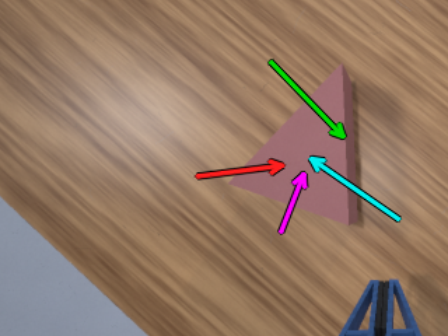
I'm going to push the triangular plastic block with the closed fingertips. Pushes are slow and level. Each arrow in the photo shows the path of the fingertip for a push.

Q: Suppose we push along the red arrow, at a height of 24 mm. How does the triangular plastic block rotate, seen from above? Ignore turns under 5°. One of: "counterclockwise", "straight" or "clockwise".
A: counterclockwise
